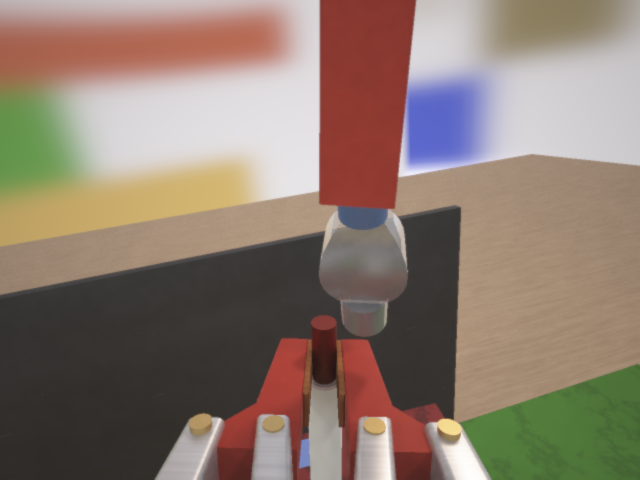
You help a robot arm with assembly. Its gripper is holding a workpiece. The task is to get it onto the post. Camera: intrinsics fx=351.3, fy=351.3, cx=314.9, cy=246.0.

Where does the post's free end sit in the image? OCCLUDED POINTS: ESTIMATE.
(323, 322)
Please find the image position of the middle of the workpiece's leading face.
(364, 318)
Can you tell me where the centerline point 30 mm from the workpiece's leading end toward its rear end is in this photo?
(363, 239)
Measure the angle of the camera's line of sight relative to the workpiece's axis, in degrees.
36°
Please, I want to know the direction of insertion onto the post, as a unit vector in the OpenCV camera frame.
[0.02, 0.93, 0.38]
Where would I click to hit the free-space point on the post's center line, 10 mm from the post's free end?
(323, 292)
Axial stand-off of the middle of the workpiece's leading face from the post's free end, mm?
3.4 mm
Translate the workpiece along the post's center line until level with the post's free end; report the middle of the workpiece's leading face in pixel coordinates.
(363, 328)
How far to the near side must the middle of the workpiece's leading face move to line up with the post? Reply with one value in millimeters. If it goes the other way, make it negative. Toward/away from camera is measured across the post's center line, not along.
-2.4
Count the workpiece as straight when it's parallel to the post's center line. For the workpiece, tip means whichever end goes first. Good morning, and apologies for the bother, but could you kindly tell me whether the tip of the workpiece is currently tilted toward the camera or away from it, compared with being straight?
Away
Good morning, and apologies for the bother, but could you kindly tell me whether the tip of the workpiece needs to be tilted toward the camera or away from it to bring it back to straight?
Toward
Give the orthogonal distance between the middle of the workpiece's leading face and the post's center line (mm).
11.8 mm
